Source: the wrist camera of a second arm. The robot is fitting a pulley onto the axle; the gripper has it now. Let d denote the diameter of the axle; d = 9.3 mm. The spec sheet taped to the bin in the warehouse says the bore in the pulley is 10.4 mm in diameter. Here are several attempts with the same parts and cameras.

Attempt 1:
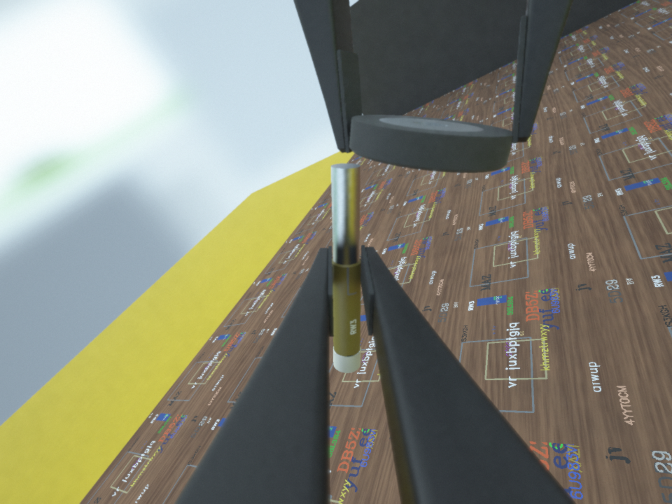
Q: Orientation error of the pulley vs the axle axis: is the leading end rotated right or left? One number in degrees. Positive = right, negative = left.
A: -5
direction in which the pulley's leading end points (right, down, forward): [-0.07, 0.90, 0.43]
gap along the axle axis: 3 mm

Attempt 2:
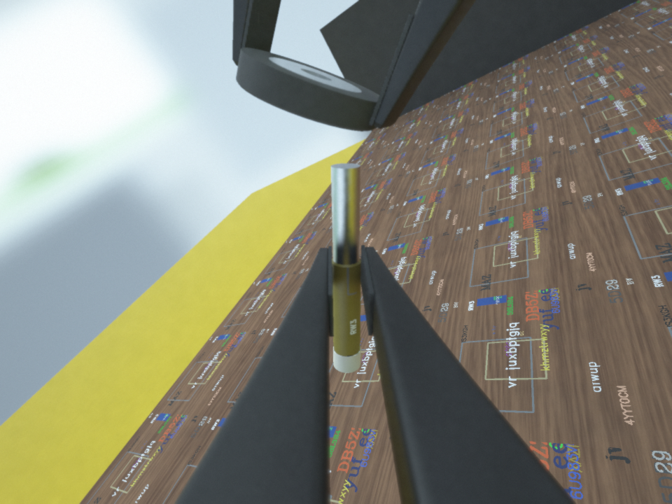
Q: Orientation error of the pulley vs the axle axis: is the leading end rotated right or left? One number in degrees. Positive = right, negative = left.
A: -19
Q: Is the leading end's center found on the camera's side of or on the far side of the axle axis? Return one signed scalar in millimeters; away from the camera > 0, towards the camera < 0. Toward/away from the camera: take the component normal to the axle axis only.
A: 12
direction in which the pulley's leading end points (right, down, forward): [-0.32, 0.81, 0.49]
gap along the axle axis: 18 mm

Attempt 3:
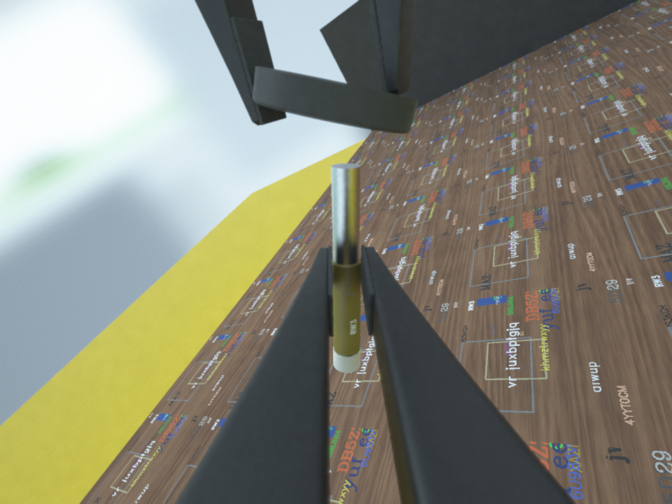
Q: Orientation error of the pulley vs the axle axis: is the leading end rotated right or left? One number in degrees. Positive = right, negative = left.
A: -12
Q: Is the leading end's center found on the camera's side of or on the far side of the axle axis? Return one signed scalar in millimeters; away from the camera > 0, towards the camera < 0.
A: -1
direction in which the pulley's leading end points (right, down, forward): [-0.19, 0.90, 0.39]
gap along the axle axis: 15 mm

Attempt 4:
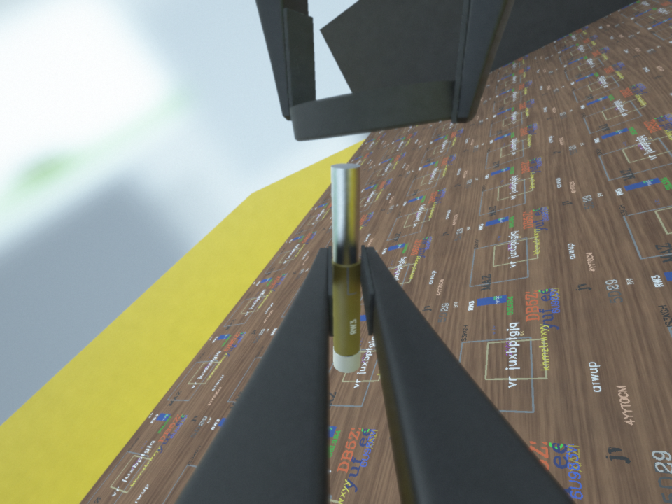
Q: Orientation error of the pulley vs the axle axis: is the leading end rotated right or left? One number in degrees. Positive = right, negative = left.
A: 7
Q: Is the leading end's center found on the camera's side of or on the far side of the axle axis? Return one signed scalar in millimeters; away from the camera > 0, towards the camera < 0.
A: -4
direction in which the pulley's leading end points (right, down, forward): [0.14, 0.94, 0.32]
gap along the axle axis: 11 mm

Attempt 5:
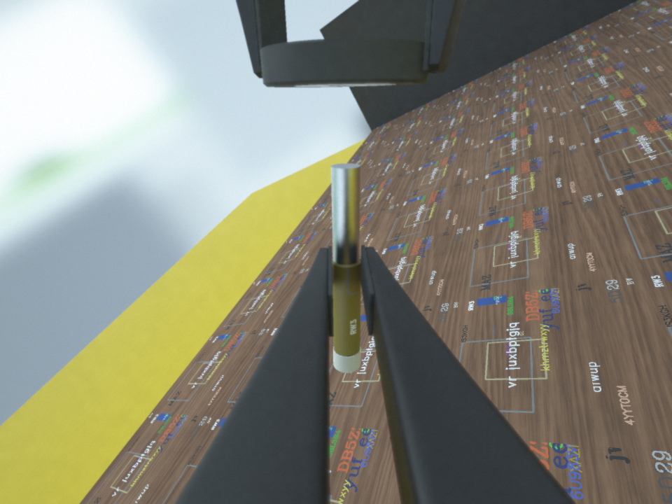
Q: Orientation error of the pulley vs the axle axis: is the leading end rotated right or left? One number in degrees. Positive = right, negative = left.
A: 0
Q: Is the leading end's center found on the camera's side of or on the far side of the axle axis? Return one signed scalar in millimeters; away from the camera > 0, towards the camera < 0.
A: 0
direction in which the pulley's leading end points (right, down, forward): [0.02, 0.92, 0.40]
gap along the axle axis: 23 mm

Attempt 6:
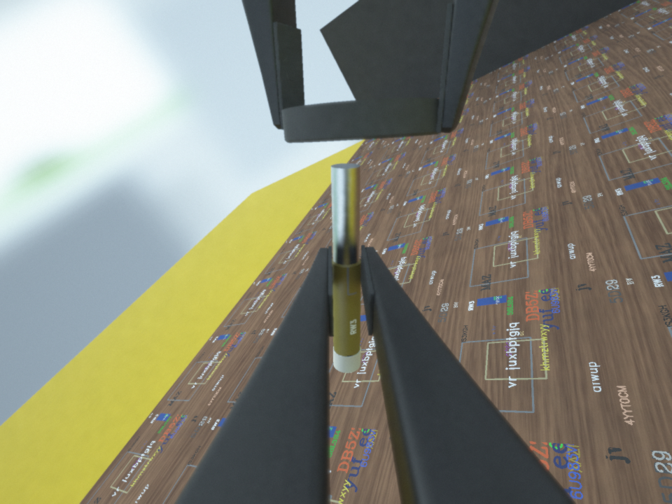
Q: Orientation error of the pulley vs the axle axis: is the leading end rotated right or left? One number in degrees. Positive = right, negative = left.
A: 2
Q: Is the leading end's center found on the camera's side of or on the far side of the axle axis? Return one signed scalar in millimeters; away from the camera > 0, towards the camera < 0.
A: 0
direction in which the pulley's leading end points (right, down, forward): [0.06, 0.95, 0.31]
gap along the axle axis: 8 mm

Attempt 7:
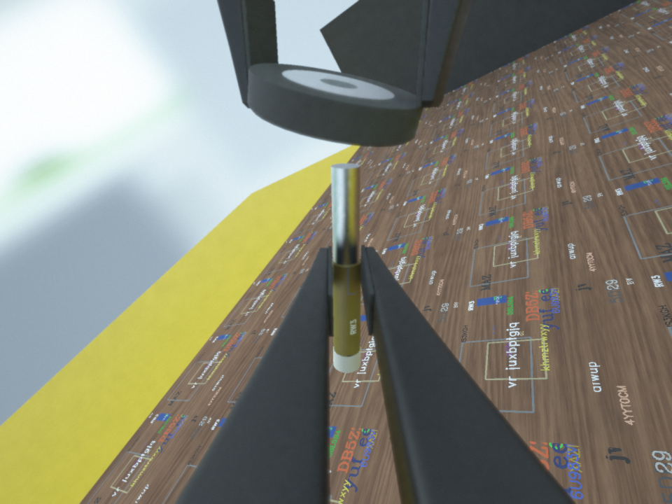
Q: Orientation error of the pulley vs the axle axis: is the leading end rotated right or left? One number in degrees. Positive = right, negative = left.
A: -11
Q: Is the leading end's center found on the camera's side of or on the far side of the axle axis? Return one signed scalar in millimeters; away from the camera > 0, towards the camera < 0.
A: -8
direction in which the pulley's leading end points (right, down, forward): [-0.18, 0.82, 0.54]
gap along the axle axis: 15 mm
